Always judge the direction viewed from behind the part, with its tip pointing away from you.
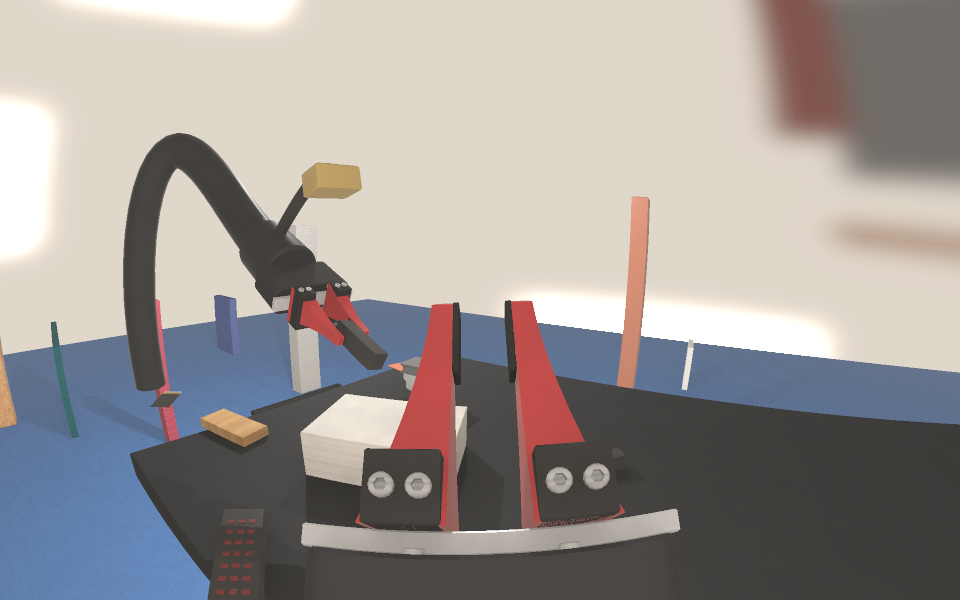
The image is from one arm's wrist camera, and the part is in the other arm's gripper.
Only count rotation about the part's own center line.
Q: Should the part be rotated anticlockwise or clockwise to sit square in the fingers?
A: Clockwise
